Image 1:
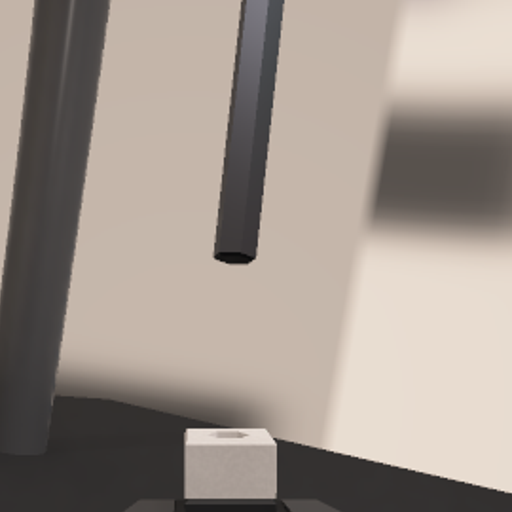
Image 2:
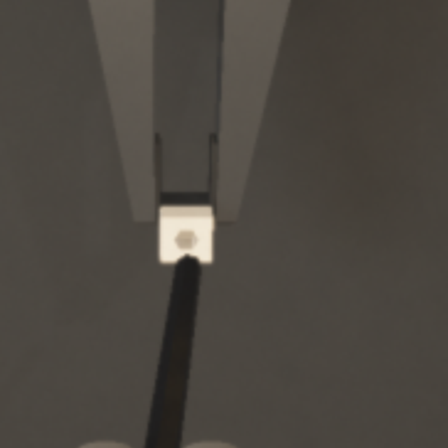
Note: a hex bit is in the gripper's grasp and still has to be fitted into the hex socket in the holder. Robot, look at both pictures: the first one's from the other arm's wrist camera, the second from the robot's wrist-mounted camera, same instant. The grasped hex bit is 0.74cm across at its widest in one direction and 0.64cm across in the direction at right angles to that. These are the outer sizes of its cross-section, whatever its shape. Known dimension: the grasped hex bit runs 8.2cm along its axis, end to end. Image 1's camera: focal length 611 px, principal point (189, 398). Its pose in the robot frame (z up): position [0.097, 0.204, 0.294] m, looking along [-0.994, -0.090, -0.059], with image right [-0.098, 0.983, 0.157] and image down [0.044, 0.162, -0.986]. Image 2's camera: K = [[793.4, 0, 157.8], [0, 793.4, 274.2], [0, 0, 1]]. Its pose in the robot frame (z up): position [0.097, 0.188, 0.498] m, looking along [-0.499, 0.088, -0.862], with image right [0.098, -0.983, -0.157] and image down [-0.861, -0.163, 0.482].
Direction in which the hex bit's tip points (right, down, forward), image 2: [0.11, -0.55, 0.83]
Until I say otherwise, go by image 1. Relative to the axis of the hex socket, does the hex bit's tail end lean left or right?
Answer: Right
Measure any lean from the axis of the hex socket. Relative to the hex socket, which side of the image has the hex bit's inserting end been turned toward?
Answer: Left
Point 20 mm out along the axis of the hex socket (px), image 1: (229, 324)
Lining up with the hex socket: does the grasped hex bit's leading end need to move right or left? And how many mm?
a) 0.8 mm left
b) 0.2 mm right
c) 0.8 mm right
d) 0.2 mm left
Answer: a
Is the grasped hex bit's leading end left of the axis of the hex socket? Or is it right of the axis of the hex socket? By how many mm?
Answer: 0.8 mm right
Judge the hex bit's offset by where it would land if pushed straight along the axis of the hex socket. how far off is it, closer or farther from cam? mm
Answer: closer, 6.3 mm
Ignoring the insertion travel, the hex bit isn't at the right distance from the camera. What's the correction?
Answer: Move it farther from the camera.
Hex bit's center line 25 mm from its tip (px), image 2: (181, 319)
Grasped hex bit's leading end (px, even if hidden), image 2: (189, 263)
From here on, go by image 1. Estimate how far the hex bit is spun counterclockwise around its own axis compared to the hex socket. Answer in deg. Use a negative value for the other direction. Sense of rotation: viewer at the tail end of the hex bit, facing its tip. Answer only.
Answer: -18
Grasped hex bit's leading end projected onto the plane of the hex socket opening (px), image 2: (185, 221)
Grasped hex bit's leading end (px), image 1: (234, 260)
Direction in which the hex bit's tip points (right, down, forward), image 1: [-0.11, 0.99, -0.02]
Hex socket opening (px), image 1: (228, 434)
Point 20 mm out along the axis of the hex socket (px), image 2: (188, 268)
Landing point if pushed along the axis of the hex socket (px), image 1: (232, 441)
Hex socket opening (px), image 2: (186, 240)
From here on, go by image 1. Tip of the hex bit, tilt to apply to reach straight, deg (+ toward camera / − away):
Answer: -8°
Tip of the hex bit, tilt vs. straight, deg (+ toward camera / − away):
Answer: 8°
